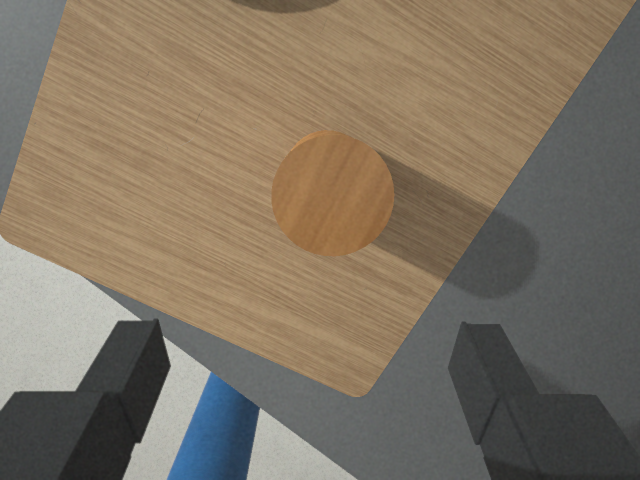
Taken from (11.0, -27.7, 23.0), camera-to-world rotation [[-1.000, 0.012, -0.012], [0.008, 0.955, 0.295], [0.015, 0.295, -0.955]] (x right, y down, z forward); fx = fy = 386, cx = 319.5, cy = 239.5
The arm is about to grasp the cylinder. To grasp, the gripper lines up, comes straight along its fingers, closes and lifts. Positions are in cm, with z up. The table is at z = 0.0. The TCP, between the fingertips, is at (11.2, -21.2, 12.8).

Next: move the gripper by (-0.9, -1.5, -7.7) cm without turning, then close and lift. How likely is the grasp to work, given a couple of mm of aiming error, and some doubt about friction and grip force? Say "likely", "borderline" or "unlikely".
borderline

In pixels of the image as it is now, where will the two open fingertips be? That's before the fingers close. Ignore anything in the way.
(238, 225) and (419, 228)

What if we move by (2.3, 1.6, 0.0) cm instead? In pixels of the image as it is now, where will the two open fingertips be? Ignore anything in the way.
(97, 389) and (375, 391)

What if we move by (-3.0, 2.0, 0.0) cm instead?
(269, 395) and (542, 397)

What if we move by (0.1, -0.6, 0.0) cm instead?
(160, 325) and (452, 328)

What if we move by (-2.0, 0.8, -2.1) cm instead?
(244, 329) and (485, 331)
